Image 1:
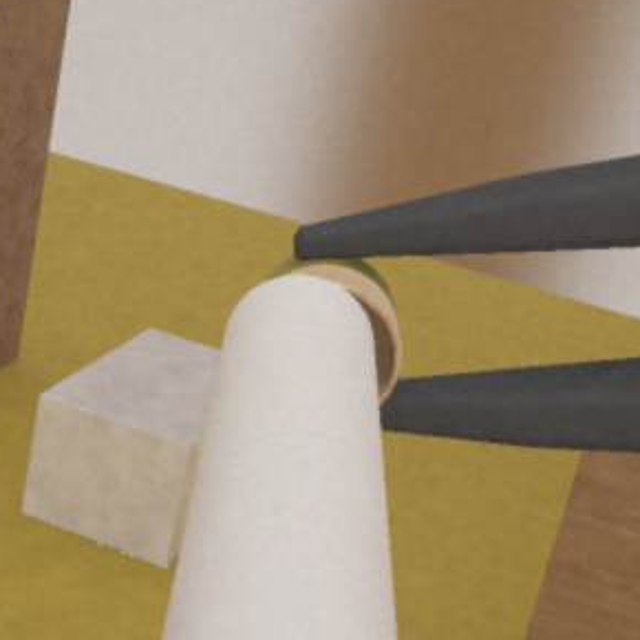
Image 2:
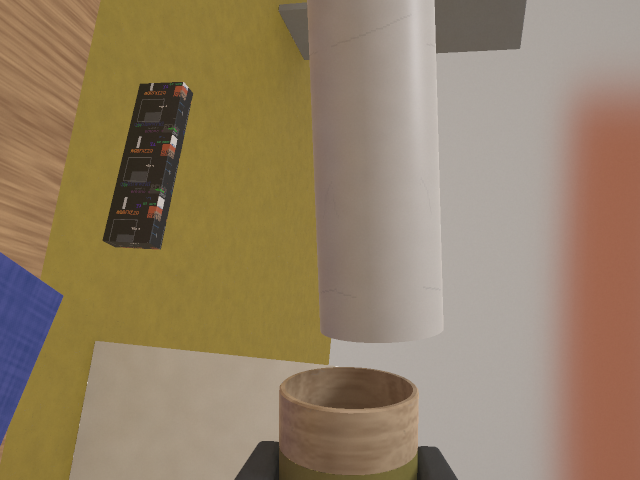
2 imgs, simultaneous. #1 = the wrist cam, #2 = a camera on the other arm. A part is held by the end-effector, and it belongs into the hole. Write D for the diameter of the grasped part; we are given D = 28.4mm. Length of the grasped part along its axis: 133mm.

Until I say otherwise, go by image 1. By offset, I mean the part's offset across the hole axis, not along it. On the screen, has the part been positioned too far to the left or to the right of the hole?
It has been positioned too far to the left.
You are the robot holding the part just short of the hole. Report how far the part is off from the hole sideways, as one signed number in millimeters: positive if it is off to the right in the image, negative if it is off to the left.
-4.9 mm
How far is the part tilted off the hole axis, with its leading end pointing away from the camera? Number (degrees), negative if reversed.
-3
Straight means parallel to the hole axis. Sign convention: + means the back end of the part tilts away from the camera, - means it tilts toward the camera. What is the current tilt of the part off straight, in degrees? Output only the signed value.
+3
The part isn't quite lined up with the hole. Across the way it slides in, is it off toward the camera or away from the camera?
toward
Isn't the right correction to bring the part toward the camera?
No
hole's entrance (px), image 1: (323, 357)
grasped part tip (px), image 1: (298, 344)
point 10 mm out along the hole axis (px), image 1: (323, 375)
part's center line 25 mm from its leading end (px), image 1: (295, 402)
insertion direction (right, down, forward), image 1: [0.09, -0.31, 0.95]
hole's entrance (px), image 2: (348, 386)
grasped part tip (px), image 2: (381, 328)
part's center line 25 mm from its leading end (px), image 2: (377, 220)
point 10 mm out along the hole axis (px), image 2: (349, 342)
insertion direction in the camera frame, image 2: [-0.01, 1.00, 0.06]
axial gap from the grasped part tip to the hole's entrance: 12.4 mm
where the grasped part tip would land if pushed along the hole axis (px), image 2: (380, 380)
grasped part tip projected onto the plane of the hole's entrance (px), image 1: (300, 322)
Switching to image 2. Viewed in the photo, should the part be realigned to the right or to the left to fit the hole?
Left
